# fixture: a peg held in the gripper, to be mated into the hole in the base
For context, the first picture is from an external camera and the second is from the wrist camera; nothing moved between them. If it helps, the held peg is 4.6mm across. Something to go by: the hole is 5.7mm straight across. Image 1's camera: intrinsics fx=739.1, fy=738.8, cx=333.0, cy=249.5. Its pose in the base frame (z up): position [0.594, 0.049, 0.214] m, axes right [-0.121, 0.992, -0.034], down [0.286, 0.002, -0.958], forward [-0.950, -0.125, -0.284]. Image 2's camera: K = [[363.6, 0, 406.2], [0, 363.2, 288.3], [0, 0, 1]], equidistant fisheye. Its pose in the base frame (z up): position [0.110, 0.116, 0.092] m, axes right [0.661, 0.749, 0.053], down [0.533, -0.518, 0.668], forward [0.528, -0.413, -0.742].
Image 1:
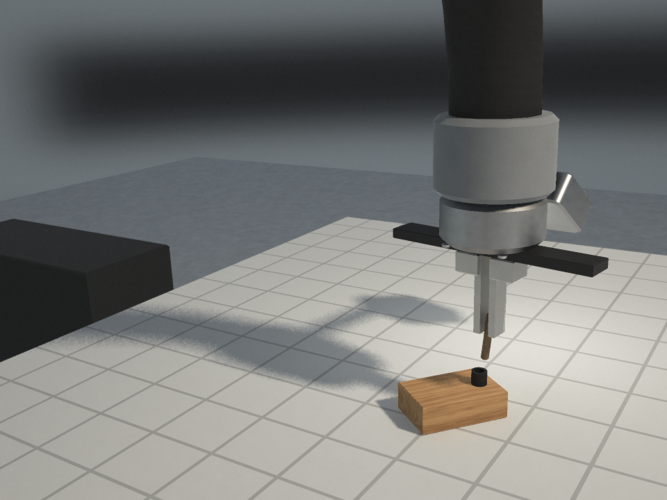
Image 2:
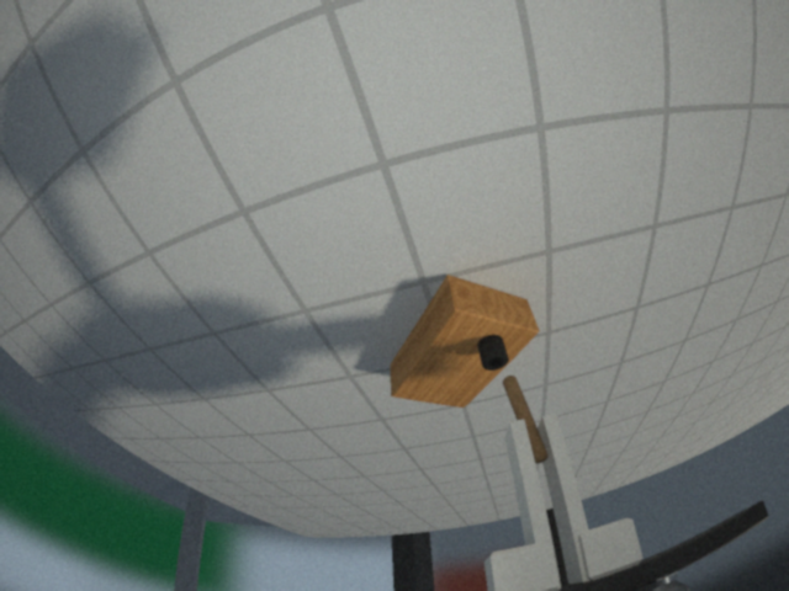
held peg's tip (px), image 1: x=484, y=358
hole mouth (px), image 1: x=479, y=370
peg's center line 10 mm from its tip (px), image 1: x=486, y=343
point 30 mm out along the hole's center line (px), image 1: x=480, y=321
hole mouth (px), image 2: x=495, y=362
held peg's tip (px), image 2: x=508, y=378
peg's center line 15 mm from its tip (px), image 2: x=525, y=419
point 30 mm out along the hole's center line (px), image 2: x=515, y=447
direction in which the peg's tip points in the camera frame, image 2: [-0.17, -0.66, 0.74]
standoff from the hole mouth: 7.6 mm
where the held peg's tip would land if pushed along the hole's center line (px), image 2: x=503, y=359
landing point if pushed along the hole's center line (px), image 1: x=484, y=370

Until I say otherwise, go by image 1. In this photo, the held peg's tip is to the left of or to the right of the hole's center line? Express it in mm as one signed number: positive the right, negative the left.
2.8

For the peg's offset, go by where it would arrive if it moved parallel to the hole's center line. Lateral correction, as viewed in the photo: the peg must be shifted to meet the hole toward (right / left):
Left

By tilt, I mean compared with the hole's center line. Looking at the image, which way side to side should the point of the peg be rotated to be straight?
Right

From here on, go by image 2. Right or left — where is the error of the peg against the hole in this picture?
Right

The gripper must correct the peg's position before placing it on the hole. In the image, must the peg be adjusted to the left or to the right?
To the left

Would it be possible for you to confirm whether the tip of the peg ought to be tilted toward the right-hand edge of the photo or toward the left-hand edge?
It ought to be tilted toward the right-hand edge.
